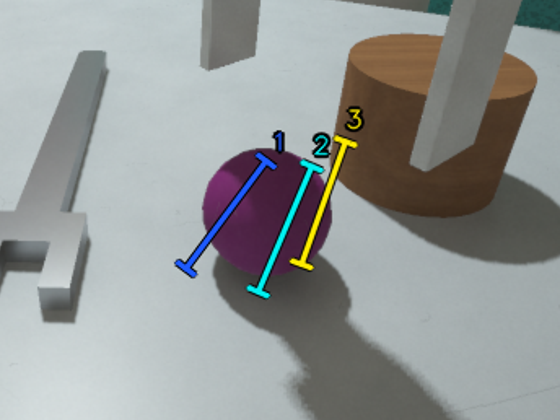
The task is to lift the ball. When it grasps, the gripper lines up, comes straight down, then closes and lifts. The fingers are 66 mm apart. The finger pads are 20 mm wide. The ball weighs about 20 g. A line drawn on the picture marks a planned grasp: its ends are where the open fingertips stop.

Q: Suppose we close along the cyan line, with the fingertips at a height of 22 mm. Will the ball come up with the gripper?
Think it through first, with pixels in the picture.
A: Open fingertips: (258, 291) and (311, 166)
Way in: clear.
The fingers overlap it by 17 mm from their tips.
Width at the pads: 38 mm
Once gripped, the pads press on it about 10° from head-on.
Weight: about 20 g
Center of mass: (265, 211), 8 mm horizontally from the middle of where it's gripped
The pads can hold that.
Answer: Yes.
